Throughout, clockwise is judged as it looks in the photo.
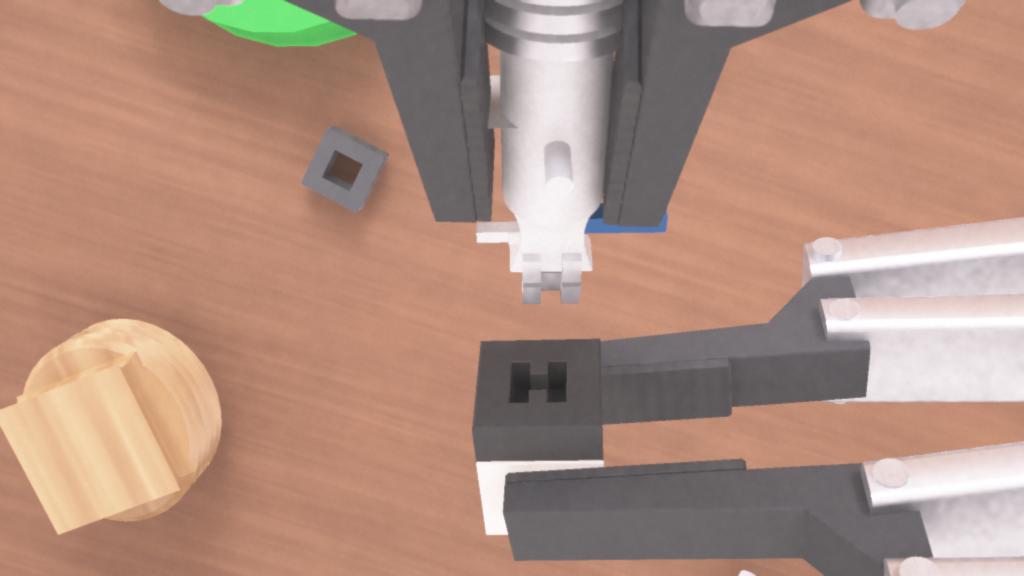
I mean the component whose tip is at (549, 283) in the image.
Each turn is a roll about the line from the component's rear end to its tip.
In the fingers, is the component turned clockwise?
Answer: No

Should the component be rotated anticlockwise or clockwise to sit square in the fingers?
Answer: Clockwise
